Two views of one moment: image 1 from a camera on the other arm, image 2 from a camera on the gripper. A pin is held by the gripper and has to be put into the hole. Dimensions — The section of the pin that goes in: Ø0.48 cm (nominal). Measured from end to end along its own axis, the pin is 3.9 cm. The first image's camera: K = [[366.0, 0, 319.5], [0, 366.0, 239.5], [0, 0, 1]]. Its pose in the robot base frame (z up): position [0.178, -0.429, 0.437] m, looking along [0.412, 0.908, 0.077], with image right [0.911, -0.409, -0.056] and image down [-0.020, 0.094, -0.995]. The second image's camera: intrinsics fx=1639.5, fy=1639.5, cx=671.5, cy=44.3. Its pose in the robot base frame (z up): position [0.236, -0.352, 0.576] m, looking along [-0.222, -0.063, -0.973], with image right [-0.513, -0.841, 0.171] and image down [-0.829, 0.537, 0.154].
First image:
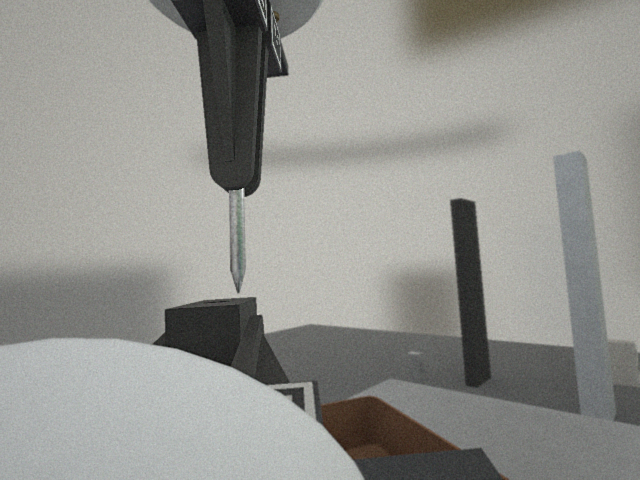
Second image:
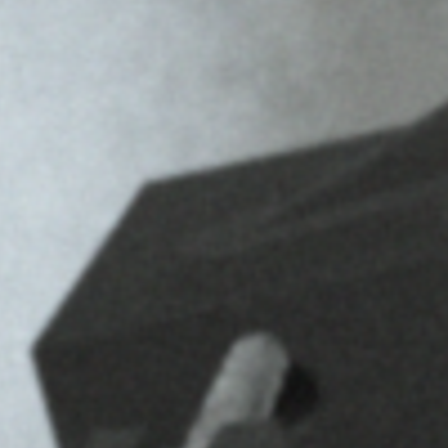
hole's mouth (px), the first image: (216, 302)
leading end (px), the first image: (238, 293)
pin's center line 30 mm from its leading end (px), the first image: (236, 197)
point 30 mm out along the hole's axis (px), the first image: (213, 204)
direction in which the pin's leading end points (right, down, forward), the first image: [0.05, 0.99, -0.15]
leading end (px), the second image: (269, 334)
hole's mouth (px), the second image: (282, 397)
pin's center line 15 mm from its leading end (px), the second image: (242, 397)
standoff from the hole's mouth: 2.1 mm
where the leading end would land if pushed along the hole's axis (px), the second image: (271, 327)
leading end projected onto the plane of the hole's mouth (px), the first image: (238, 300)
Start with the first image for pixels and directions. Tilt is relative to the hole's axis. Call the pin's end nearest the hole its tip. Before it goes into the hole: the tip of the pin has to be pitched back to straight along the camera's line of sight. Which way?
Away from the lens
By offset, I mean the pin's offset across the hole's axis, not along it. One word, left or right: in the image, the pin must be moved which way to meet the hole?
left
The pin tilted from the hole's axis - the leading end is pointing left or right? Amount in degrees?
left, 1°
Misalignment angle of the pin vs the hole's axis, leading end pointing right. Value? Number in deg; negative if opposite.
-1
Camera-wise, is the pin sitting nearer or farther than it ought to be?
nearer
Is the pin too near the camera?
Yes
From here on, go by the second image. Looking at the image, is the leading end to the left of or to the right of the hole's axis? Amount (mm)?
left, 2.5 mm
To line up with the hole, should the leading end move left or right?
right
